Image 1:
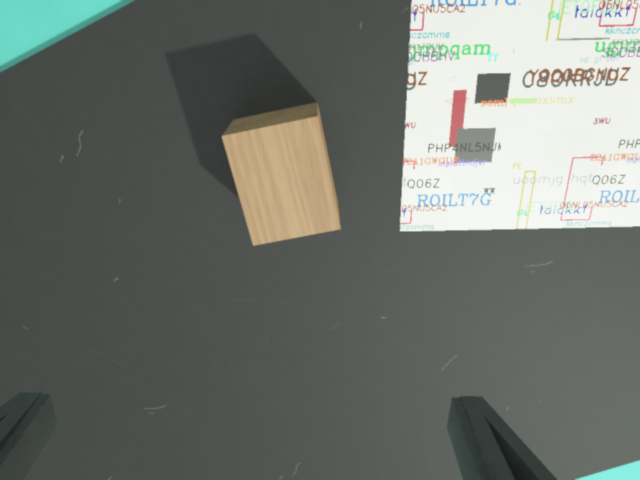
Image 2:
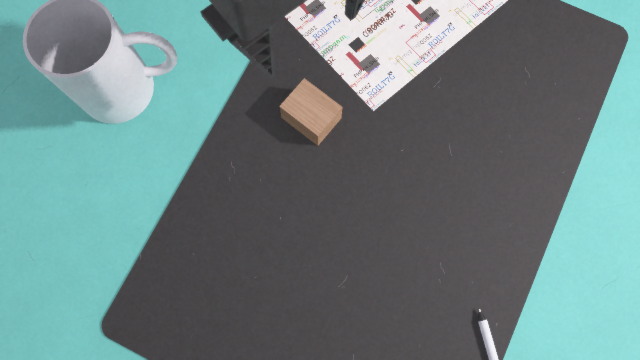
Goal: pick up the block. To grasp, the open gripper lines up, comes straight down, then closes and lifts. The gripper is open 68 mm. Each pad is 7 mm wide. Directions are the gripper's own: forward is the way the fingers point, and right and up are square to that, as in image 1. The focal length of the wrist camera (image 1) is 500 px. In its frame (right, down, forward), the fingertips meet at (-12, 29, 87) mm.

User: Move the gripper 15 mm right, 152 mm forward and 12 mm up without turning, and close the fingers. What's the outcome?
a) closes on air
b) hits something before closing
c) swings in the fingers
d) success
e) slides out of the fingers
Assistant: b

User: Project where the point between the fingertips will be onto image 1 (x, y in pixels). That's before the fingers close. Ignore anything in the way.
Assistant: (325, 136)

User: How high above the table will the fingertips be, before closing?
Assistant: -2 mm

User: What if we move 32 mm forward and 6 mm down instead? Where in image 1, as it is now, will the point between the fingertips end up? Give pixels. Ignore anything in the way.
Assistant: (267, 332)
